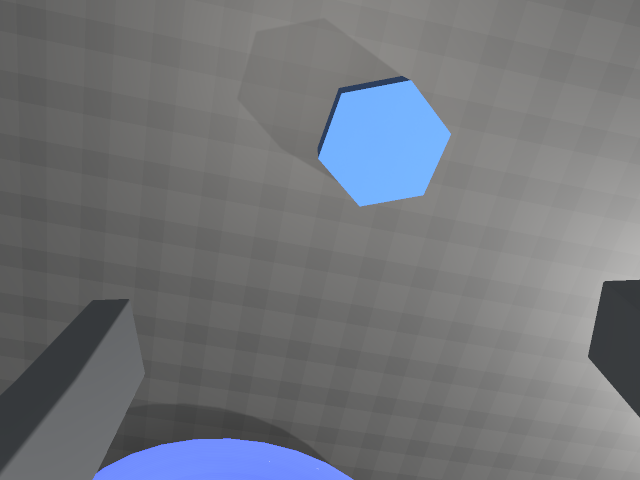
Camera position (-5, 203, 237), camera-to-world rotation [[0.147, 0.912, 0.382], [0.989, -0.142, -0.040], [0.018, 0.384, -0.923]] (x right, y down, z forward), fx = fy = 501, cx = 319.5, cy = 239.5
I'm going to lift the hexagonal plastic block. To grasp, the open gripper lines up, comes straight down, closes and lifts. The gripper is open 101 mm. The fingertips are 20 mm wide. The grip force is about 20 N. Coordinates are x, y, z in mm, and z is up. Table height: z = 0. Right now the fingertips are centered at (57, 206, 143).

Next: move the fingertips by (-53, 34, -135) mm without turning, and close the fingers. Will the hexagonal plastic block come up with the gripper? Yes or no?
No
